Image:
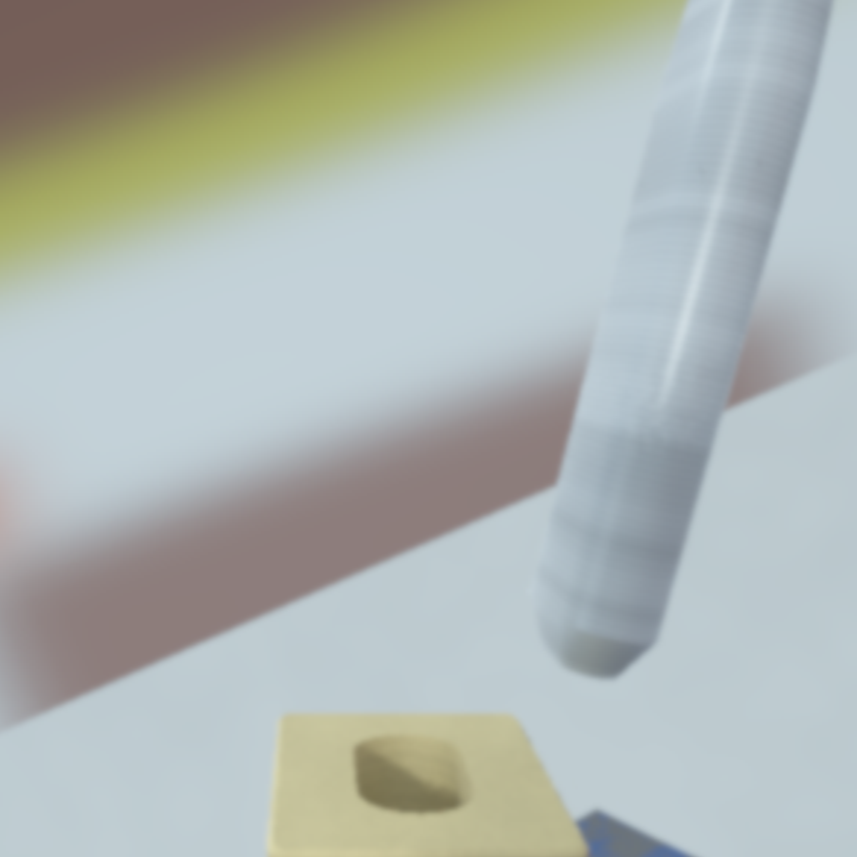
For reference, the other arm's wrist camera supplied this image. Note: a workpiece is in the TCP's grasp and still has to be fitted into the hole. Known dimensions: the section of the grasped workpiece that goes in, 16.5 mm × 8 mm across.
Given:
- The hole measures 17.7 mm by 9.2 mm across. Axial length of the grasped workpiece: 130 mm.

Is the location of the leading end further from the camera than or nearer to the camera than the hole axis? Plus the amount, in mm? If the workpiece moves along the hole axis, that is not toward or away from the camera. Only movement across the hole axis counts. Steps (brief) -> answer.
Leading end at (578, 660), hole at (411, 770)
Gap along the axis ≈ 8.3 mm
Pushed straight in, it lands at (573, 755)
Its miss has a component of 24.0 px further from the camera
Scale that way ≈ 4.24 px/mm
Offset = 24.0 / 4.24 = 5.7 mm
Final answer: further, 5.7 mm
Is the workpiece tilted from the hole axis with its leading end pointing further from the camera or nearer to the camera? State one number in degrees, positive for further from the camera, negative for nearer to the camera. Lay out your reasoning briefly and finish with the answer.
If it were straight, the workpiece would be seen about 75° from end-on
It's seen about 78° from end-on
Its tail end leans 78 - 75 = 3° further from the camera, so its leading end points nearer to the camera
Final answer: -3
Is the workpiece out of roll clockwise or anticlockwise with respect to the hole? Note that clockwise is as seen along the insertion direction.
anticlockwise
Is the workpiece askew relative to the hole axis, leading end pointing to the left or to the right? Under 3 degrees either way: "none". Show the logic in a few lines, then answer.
Leading end at (578, 660)
30 mm back along its center line: (677, 294)
If it were straight, that would be at (597, 285)
The difference has a component of 81.9 px to the right
At about 13.36 px/mm, that's 81.9 / 13.36 = 6.1 mm
Its tail end leans asin(6.1 / 30) = 12° that way, so its leading end points to the left
Final answer: left
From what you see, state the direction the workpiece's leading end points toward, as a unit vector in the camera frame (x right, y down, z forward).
[-0.21, 0.96, 0.21]
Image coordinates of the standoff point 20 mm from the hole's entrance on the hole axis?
(415, 527)
